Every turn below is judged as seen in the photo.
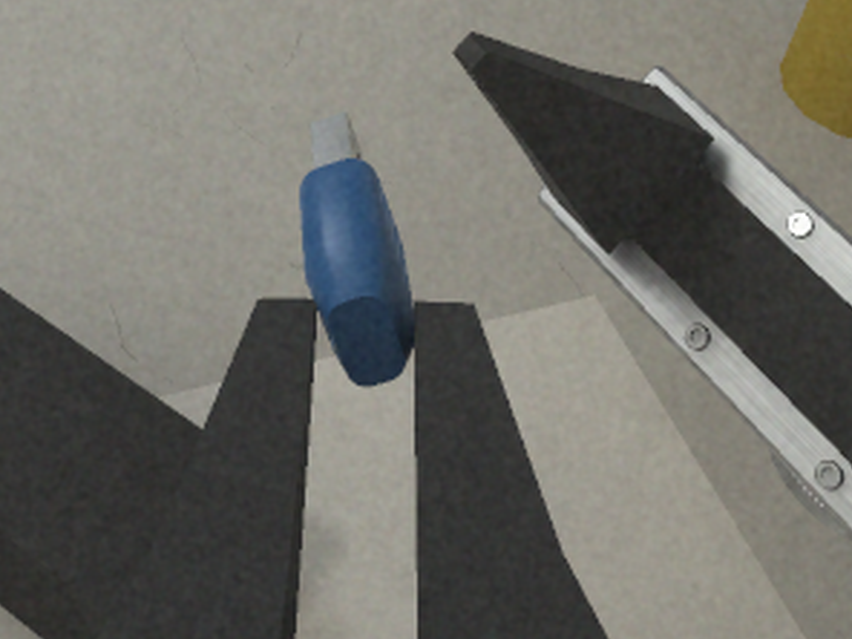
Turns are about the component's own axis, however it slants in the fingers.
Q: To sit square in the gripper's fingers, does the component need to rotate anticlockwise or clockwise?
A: clockwise
